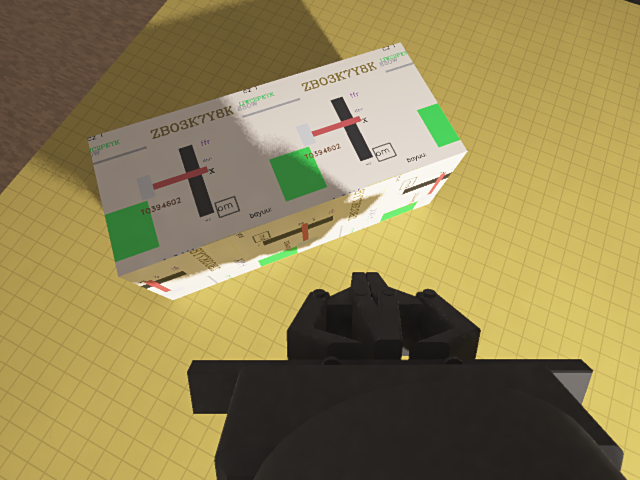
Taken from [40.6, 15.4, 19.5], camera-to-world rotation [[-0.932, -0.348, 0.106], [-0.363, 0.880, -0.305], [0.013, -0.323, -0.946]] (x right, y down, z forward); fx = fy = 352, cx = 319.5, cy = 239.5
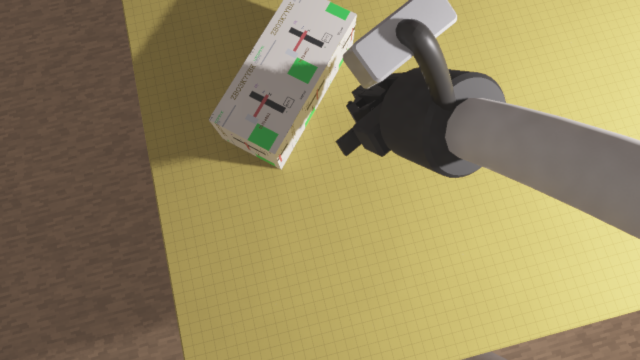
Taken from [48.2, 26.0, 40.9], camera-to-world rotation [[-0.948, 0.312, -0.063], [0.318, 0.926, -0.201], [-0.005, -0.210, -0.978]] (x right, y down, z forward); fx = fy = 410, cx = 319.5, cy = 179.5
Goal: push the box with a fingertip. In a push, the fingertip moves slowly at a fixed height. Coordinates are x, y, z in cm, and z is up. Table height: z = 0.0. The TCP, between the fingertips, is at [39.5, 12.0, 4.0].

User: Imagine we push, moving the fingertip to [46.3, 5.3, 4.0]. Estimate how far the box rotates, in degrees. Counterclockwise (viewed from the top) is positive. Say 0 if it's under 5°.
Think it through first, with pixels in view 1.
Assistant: The push goes from [364, 295] to [283, 128].
In view 1, it goes mostly up.
The center of mass is at [282, 175]. Projected to the push's height, it's at [280, 163].
The push's line passes right of the center of mass.
Pushing up, right of the center of mass, turns it counterclockwise.
Answer: 27

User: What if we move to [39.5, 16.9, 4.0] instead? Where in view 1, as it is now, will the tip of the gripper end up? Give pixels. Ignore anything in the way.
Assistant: [324, 408]

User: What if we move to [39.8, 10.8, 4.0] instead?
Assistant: [368, 269]

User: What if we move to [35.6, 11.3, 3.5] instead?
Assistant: [450, 312]

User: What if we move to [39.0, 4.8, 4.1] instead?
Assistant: [421, 165]

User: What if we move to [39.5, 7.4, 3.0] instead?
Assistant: [390, 214]

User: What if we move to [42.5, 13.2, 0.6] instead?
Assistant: [295, 306]

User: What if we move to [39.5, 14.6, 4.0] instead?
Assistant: [344, 350]
